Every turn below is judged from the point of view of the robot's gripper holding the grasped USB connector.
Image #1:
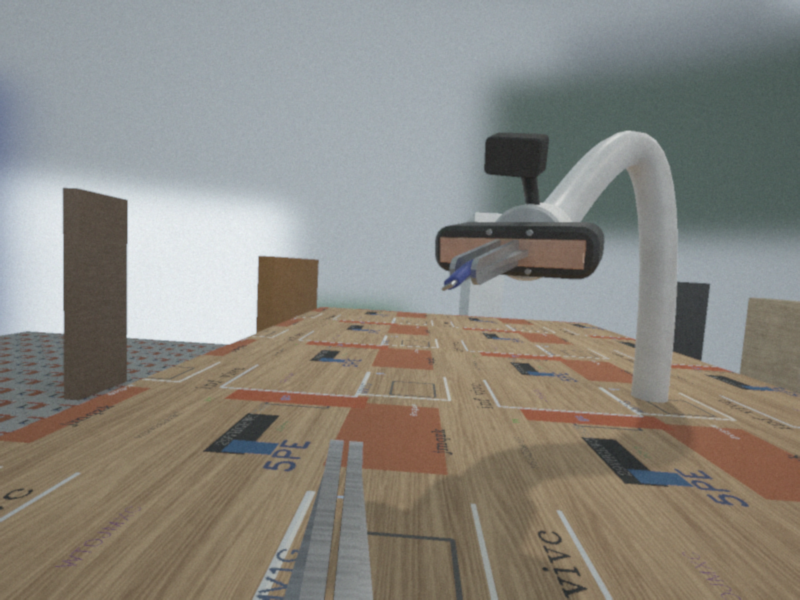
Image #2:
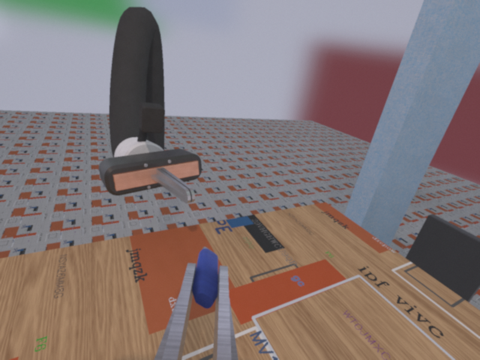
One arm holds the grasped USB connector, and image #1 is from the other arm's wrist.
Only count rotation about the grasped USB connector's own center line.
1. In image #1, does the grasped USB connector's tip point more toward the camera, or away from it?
Toward

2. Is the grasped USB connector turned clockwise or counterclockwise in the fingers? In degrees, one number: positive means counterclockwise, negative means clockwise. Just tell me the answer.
-28.6
